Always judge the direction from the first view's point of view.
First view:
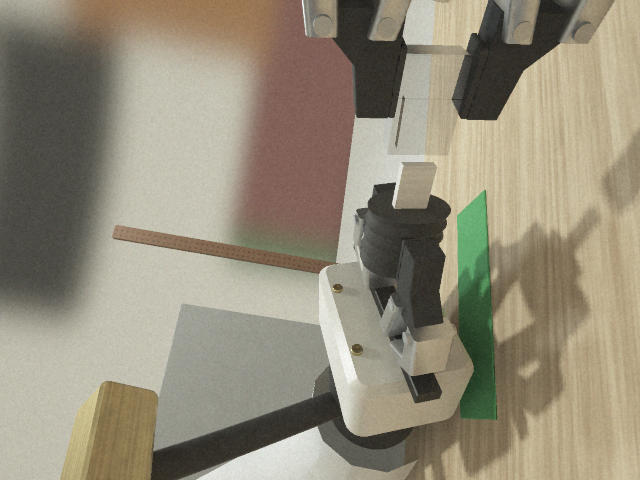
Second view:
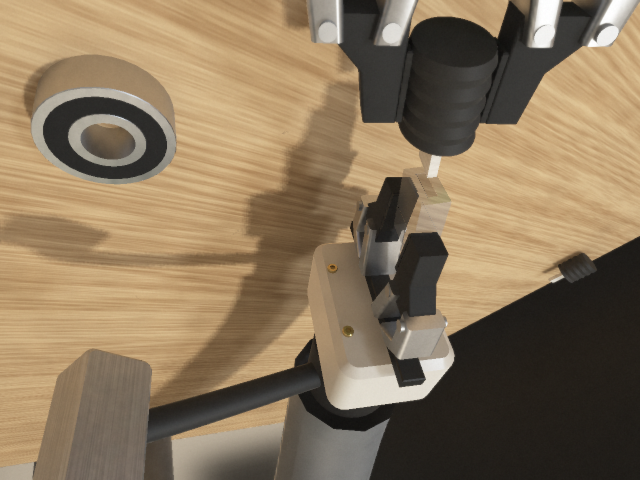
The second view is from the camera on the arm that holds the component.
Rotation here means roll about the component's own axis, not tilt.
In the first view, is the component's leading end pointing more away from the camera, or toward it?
Toward
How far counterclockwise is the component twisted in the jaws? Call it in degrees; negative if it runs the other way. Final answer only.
-4
